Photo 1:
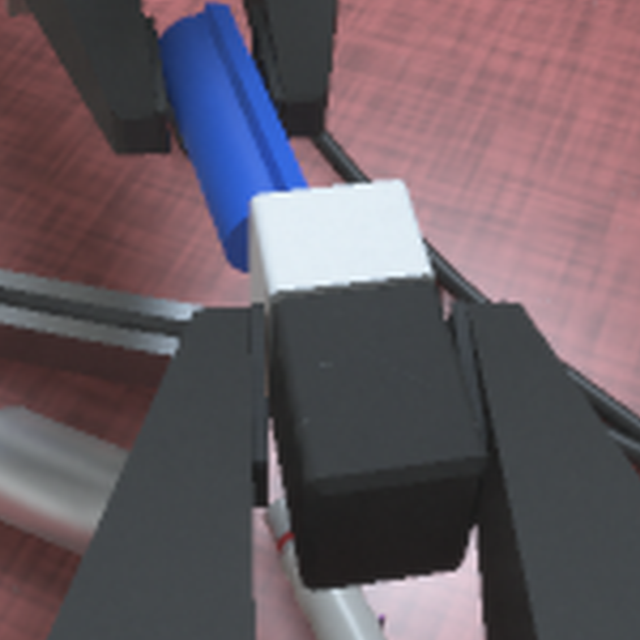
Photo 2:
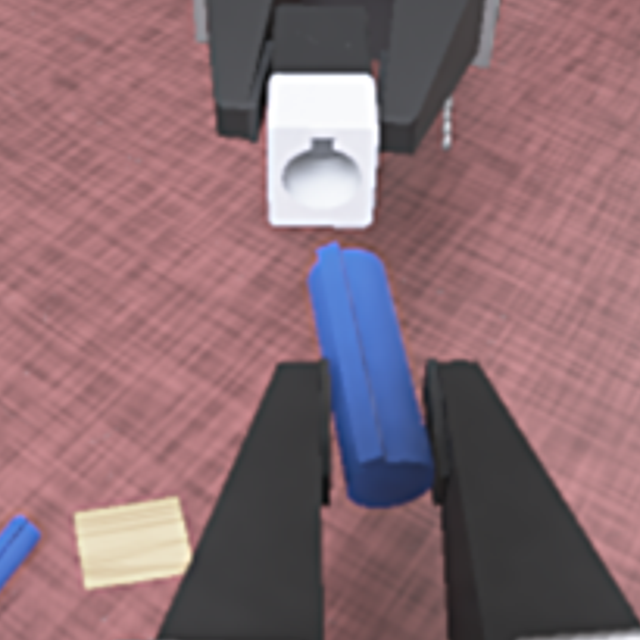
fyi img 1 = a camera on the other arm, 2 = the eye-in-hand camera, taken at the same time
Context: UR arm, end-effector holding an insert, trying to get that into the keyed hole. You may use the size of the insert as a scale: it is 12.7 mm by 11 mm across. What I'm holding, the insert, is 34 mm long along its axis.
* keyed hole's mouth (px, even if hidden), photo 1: x=325, y=252
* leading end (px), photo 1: x=272, y=240
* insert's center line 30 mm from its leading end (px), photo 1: x=204, y=69
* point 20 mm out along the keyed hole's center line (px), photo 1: x=293, y=118
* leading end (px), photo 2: x=346, y=277
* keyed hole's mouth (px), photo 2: x=321, y=178
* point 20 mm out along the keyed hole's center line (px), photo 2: x=322, y=282
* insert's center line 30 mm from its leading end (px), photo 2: x=385, y=455
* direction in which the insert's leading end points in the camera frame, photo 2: [-0.13, -0.67, 0.73]
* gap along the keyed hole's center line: 1.1 cm
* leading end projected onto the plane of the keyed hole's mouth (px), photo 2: x=344, y=224
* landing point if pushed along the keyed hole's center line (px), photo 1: x=288, y=315
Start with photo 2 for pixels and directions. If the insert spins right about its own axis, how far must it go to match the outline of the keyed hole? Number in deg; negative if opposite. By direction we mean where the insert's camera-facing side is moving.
24
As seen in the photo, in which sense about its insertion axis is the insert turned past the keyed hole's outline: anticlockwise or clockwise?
anticlockwise
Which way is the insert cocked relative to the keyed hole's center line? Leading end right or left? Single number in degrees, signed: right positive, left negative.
-8
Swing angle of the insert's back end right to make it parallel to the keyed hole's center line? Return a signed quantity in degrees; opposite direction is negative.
-8
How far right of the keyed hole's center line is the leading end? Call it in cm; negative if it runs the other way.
0.3
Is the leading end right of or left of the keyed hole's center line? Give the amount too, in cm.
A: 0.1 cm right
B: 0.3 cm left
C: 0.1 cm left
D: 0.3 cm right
D
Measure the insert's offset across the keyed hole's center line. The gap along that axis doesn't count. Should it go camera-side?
Yes.
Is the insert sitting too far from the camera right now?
Yes
